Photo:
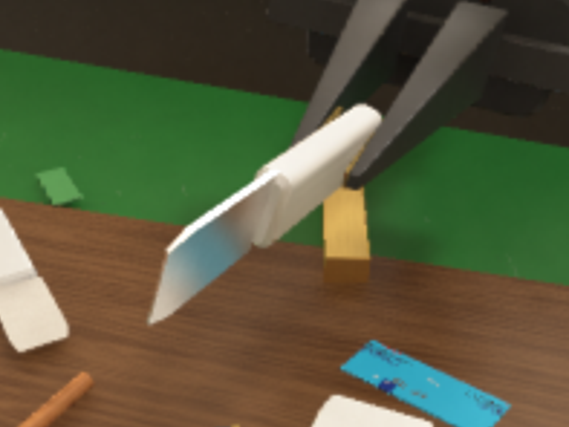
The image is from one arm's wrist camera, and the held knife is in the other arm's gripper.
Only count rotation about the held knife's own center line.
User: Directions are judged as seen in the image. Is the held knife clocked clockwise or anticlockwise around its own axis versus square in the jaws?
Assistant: clockwise
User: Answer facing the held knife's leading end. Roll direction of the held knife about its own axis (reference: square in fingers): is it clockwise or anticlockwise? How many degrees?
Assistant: 9 deg clockwise
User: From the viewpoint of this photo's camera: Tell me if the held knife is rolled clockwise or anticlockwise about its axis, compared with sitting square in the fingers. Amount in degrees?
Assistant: 9 deg clockwise
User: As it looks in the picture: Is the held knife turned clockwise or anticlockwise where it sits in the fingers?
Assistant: clockwise
